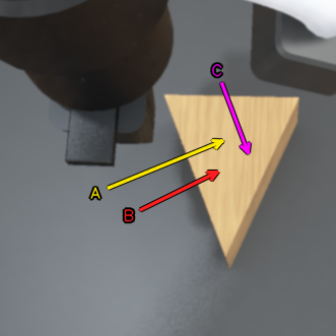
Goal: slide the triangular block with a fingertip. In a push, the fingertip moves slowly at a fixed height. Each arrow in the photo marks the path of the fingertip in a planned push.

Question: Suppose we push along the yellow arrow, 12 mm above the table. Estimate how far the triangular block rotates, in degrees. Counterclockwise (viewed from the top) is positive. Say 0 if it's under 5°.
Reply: -27

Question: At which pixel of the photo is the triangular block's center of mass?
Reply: (231, 159)

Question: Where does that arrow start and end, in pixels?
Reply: From (108, 187) to (222, 141)
